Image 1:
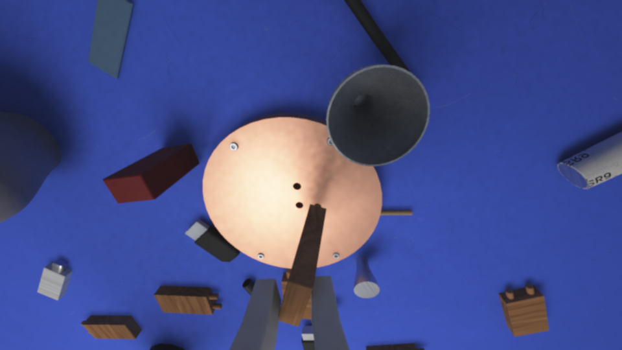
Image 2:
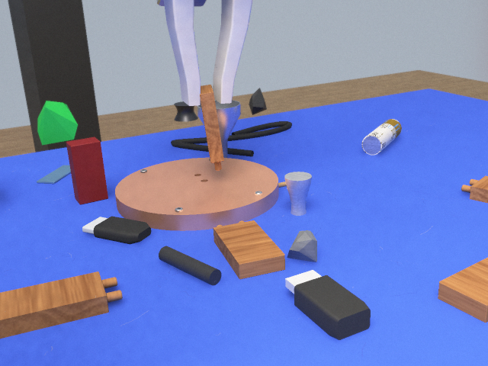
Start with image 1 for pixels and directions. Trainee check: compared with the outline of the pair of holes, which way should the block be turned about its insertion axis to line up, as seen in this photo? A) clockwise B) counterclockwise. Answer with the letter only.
B

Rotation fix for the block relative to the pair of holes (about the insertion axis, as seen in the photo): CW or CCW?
CCW

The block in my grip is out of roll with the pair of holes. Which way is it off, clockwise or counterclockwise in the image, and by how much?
Clockwise, by 18°.

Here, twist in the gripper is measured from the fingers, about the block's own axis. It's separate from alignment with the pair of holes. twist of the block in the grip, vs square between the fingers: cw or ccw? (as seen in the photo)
cw

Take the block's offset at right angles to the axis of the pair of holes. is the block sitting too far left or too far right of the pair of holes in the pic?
too far right

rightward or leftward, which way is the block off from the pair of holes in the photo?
rightward

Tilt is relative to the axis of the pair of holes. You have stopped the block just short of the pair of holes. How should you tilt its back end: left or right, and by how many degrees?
Right, 5°

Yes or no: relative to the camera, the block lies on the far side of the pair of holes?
Yes
